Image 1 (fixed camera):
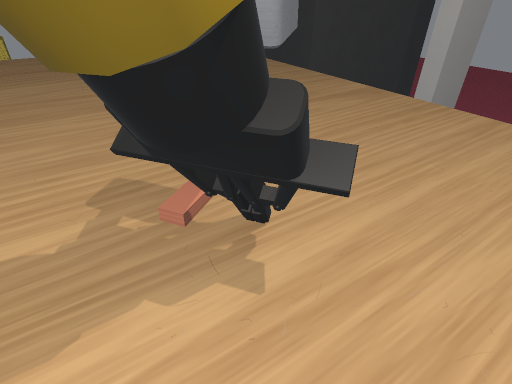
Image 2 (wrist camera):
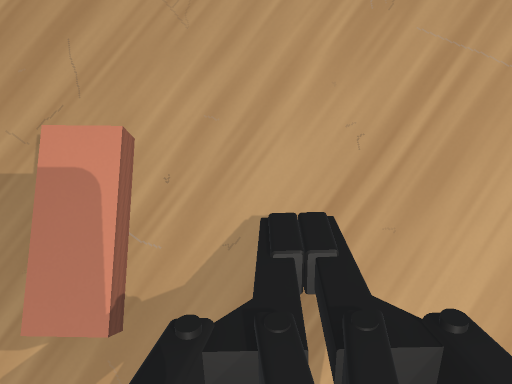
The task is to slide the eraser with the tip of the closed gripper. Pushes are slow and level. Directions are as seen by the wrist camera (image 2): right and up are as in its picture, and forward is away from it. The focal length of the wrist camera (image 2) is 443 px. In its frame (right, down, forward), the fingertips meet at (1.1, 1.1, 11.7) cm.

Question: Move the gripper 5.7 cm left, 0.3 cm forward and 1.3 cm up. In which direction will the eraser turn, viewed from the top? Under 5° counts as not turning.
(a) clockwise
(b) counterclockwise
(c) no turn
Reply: b

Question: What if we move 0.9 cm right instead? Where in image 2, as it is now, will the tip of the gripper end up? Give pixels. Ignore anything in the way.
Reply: (330, 231)

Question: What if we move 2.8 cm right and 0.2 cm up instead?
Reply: (402, 223)
